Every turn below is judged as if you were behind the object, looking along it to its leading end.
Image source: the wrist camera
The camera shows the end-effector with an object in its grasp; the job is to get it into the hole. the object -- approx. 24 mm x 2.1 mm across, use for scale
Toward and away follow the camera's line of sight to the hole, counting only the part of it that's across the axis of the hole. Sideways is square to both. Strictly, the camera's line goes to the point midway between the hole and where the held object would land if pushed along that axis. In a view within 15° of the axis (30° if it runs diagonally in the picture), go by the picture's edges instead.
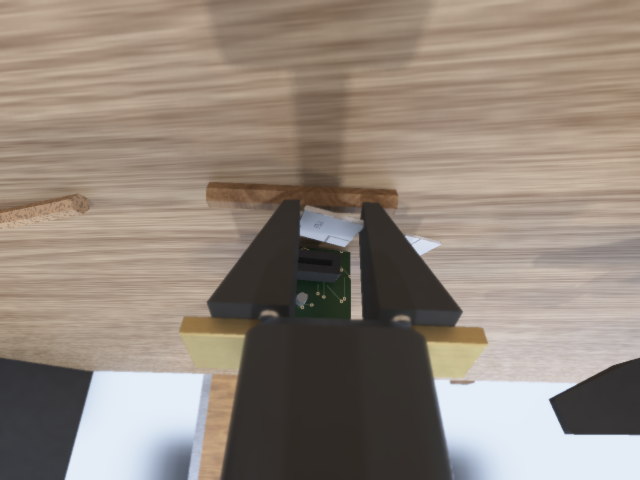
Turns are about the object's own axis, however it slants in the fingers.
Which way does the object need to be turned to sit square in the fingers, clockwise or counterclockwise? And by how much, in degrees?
10° counterclockwise

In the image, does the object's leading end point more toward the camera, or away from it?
Away
